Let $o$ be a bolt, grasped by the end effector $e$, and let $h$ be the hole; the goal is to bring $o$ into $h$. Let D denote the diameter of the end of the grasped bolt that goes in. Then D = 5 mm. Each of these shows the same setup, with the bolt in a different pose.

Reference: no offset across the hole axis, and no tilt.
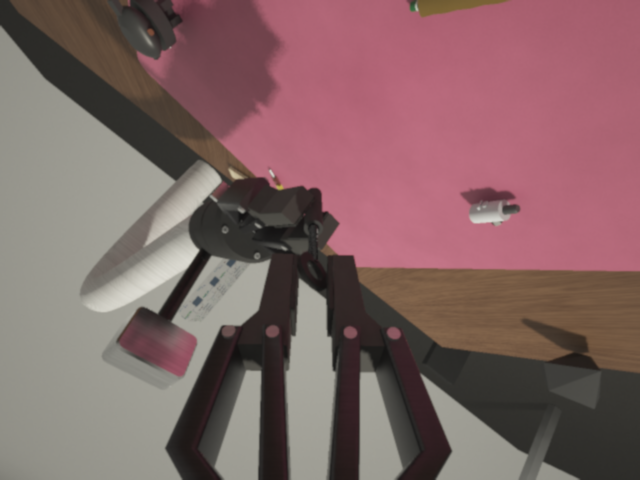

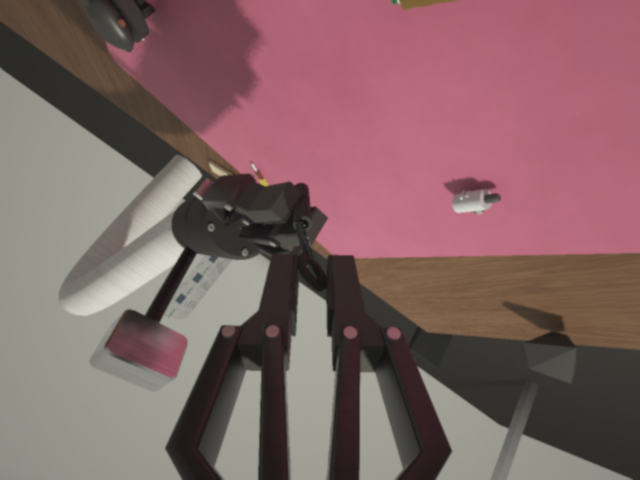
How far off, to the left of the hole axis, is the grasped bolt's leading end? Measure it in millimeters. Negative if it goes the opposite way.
1.8
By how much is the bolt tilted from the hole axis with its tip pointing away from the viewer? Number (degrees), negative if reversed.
-3
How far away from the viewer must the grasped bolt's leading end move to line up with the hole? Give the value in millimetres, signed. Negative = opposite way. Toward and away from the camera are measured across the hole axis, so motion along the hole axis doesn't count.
1.3
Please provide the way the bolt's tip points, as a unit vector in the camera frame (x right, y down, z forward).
[-0.20, -0.63, 0.75]
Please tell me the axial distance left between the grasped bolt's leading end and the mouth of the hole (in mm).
2.6

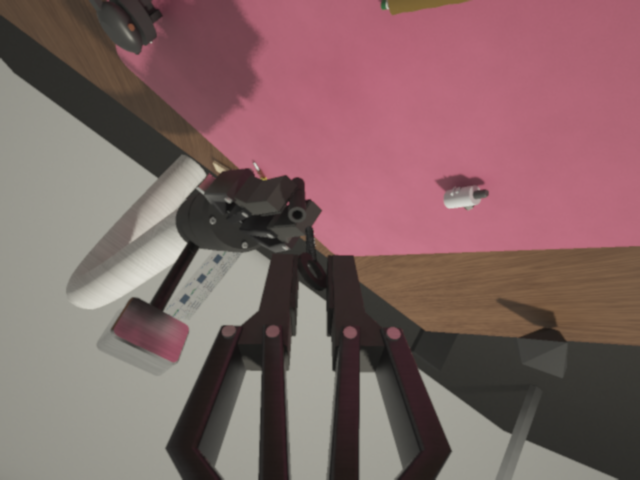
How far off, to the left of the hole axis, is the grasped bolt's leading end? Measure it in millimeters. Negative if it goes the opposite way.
-6.6
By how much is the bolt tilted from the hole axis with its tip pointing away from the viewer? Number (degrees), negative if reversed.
2
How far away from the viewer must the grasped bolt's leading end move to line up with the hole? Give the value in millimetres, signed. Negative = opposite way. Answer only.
-0.6
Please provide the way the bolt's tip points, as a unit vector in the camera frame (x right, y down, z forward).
[-0.06, -0.56, 0.83]
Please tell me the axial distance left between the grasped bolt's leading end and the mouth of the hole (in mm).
15.1

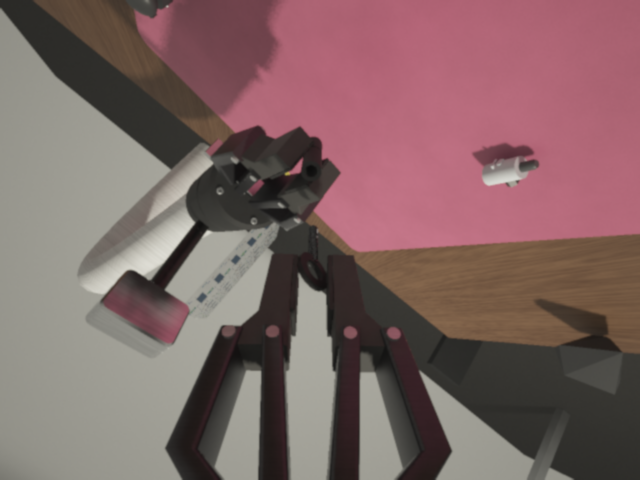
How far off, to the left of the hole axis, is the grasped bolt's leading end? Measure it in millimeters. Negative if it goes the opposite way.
-3.4
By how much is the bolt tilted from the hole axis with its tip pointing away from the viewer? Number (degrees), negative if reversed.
0
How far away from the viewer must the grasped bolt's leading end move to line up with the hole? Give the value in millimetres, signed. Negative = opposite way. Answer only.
-31.5
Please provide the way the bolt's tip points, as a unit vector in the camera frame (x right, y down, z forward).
[0.00, -0.58, 0.82]
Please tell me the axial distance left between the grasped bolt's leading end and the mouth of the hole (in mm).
2.9

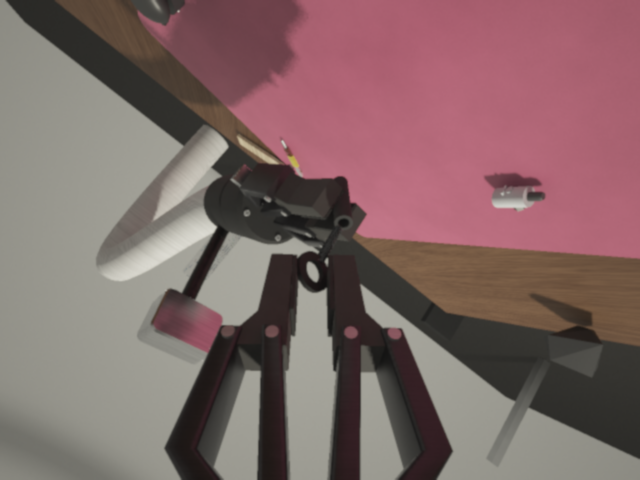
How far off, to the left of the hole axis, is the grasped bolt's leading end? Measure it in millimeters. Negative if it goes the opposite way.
3.3
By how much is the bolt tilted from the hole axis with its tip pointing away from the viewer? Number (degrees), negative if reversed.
8
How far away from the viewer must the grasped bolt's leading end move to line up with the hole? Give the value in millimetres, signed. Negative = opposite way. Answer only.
1.0
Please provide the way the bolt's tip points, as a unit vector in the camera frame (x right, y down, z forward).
[0.36, -0.57, 0.74]
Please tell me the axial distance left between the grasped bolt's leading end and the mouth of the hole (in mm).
6.1

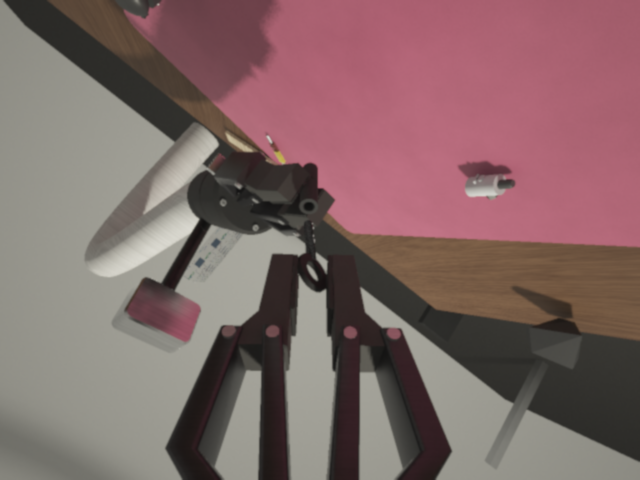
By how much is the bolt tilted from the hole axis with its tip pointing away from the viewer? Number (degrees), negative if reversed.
1
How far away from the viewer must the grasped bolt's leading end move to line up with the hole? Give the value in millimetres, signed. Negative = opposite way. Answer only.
-2.8
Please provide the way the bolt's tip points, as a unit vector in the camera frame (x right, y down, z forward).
[-0.07, -0.66, 0.75]
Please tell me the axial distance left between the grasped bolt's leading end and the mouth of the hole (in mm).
11.6
